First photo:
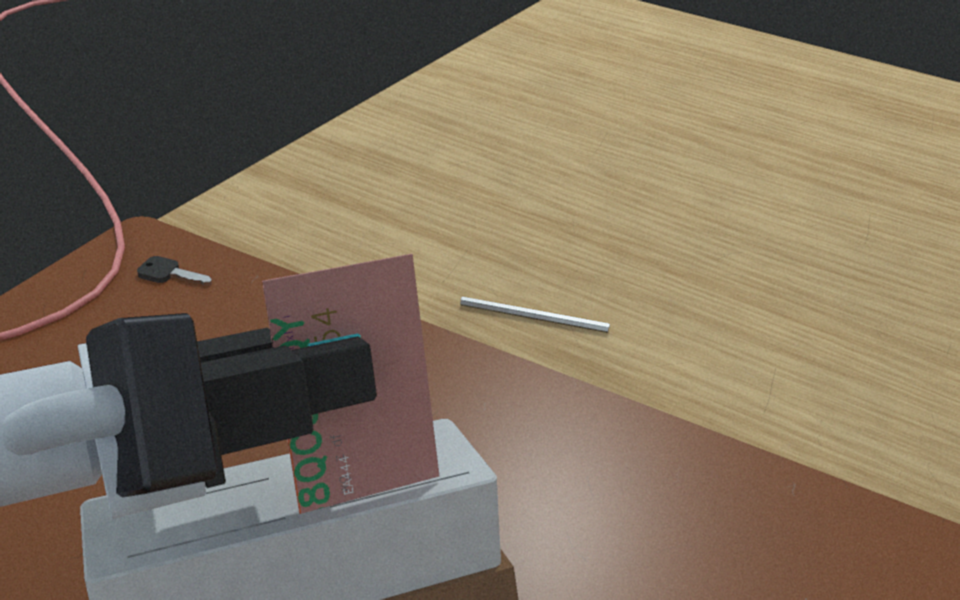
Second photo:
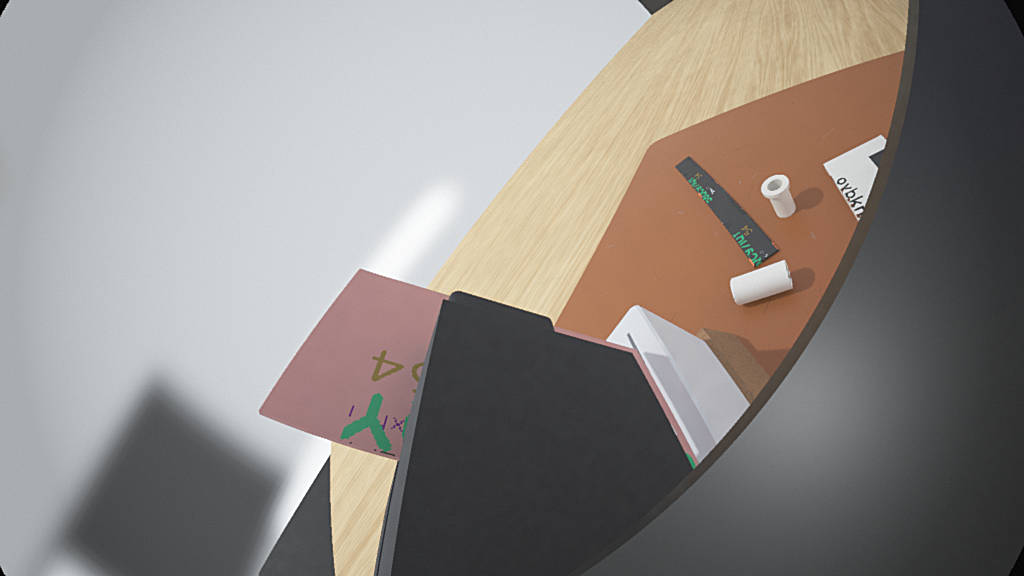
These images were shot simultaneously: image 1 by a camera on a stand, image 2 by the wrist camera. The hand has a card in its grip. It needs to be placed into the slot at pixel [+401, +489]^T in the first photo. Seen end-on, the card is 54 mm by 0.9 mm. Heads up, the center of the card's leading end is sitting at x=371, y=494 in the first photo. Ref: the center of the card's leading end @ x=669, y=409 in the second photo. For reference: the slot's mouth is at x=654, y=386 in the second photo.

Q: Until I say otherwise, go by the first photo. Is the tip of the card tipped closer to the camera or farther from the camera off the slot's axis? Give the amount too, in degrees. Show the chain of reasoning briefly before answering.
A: If it were straight, the card would be seen about 59° from end-on
It's seen about 66° from end-on
Its tail end leans 66 - 59 = 7° farther from the camera, so its tip points closer to the camera
So: 7° closer
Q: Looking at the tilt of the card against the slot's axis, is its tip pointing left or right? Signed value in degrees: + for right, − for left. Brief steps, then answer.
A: Tip at x=371, y=494
50 mm back along its center line: x=353, y=365
If it were straight, that would be at x=358, y=371
The difference has a component of 5.2 px left
At about 2.86 px/mm, that's 5.2 / 2.86 = 1.8 mm
Its tail end leans asin(1.8 / 50) = 2° that way, so its tip points right
So: +2
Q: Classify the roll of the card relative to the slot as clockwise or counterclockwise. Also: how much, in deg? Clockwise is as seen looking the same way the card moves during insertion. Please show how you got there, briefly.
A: Across its tip, its midline runs from x=303, y=512 to x=435, y=477
Matched to the slot, that would run from x=302, y=511 to x=436, y=478
So it's rolled about 2° counterclockwise
So: 2° counterclockwise
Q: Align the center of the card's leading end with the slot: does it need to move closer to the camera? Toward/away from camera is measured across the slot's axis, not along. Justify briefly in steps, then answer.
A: The first photo: tip at x=371, y=494, slot at x=401, y=489
The second photo: tip at x=669, y=409, slot at x=654, y=386
Let g be the gap along the axis, d the offset away from the first photo's camera, and s the offset to the right in the first photo
s ≈ -11.2 mm
In the first photo it looks -0.8 mm out along the axis: 0.86 g + 0.52 d + 0.01 s = -0.8
In the second photo it looks 4.2 mm across the axis (down is positive): 0.72 d - 0.69 s = 4.2
Solving: g = 2.2 mm, d = -4.9 mm
So: No
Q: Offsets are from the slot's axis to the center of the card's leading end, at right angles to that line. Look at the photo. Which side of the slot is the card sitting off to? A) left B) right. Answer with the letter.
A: A
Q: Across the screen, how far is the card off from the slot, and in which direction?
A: 11.2 mm to the left
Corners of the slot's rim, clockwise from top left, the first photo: x=331, y=505, x=466, y=471, x=467, y=473, x=332, y=507
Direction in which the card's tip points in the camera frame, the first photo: [0.10, 0.96, 0.24]
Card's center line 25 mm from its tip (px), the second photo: x=589, y=394
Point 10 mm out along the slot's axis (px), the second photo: x=630, y=377
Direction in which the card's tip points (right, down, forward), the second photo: [0.94, 0.29, 0.19]
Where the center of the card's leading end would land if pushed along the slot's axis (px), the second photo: x=674, y=411
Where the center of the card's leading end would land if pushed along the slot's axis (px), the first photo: x=371, y=499
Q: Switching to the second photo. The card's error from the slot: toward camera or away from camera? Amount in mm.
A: Toward camera, 11.4 mm.
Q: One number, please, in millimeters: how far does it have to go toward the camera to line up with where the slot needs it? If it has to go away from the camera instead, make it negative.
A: -11.4 mm
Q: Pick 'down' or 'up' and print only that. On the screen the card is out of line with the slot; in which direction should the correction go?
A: up
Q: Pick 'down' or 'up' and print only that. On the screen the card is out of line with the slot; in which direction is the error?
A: down
